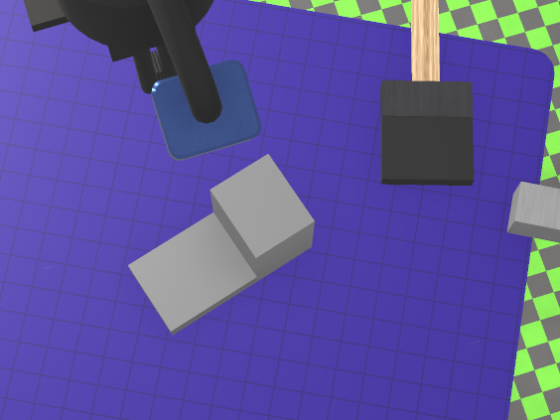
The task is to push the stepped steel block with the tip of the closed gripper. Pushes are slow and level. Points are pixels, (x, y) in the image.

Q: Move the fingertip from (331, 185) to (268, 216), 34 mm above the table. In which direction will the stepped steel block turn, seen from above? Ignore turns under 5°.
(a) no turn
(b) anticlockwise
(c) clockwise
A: a

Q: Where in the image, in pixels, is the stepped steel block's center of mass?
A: (245, 232)

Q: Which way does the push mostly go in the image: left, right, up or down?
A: left
